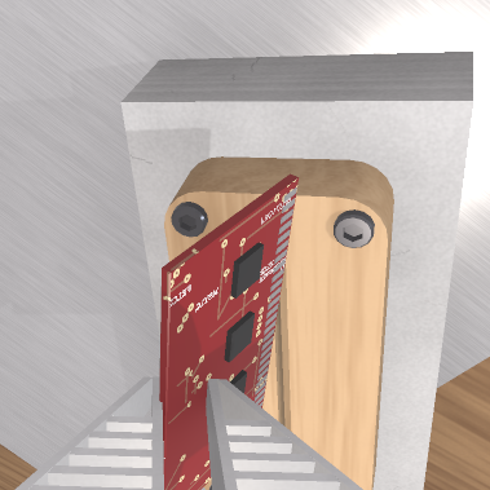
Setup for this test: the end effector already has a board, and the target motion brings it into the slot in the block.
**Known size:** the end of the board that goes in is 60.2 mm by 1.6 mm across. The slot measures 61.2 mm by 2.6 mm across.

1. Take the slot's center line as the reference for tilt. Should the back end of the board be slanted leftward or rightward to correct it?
It should be slanted rightward.
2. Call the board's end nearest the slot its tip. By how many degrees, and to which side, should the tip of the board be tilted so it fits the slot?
21.1° to the left
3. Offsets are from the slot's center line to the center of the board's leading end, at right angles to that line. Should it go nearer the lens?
No
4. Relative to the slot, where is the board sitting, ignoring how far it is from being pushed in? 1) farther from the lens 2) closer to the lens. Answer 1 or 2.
2
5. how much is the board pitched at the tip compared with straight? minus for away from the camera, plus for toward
+3.7°
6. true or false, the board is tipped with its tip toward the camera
true
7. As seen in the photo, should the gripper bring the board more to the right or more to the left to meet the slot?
It should bring it more to the right.
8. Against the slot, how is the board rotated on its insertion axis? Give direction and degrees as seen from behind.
Clockwise 9.3°
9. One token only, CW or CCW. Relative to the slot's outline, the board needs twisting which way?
CCW
